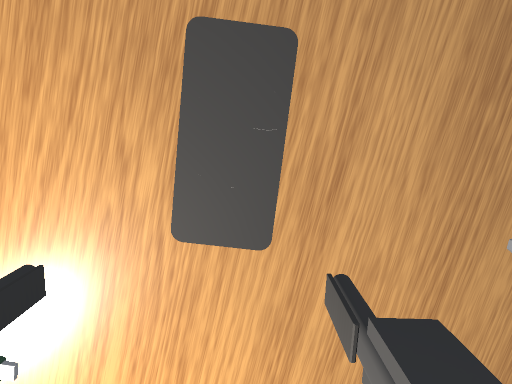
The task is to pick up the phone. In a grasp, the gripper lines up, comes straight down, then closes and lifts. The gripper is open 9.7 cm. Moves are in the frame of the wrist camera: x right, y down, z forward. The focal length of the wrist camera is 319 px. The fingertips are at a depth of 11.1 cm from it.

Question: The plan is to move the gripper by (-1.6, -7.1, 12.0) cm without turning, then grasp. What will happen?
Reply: A finger hits the phone on the way in.
